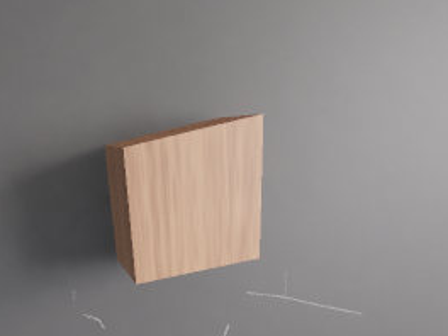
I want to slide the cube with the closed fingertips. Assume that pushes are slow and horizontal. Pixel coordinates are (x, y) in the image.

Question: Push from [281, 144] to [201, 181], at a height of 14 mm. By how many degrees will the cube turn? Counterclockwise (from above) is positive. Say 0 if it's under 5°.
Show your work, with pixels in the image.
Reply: In the image, it goes mostly left.
The center of mass is at [178, 198]. Projected to the push's height, it's at [171, 196].
The push's line passes through the center of mass.
Pushing left, through the center of mass, slides it with almost no turn.
Answer: 0
